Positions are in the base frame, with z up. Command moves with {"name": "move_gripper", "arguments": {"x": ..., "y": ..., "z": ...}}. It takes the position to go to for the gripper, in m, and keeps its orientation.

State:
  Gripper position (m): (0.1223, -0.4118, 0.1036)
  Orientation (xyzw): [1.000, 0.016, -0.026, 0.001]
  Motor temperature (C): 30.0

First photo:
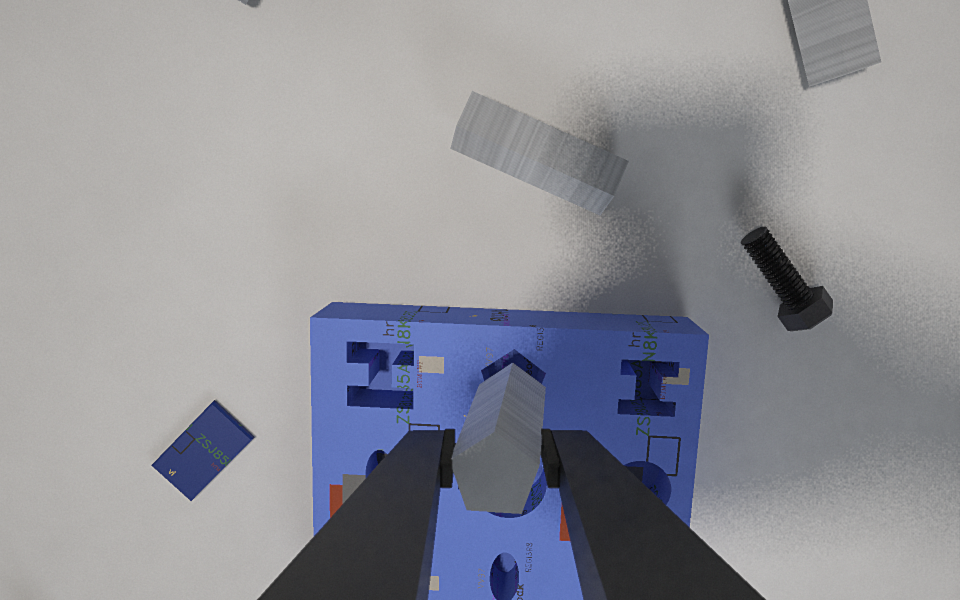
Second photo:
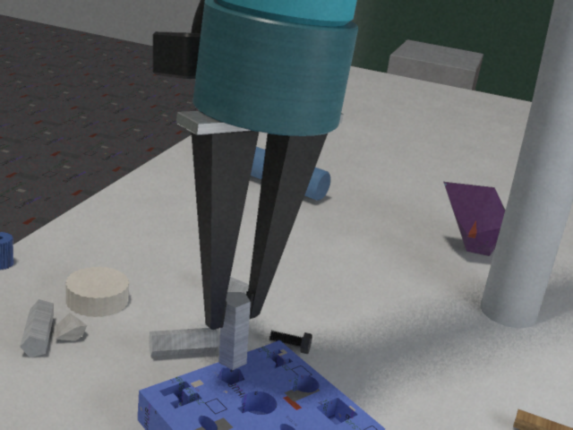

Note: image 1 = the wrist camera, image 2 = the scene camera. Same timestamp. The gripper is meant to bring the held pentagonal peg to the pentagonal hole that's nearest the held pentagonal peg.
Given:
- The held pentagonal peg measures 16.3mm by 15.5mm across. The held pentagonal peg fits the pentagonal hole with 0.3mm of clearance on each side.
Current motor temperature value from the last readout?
30.0 C

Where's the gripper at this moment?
(0.1223, -0.4118, 0.1036)

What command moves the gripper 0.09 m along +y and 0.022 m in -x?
{"name": "move_gripper", "arguments": {"x": 0.1003, "y": -0.3218, "z": 0.1036}}

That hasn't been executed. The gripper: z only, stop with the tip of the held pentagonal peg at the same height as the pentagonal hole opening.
{"name": "move_gripper", "arguments": {"x": 0.1223, "y": -0.4118, "z": 0.0923}}
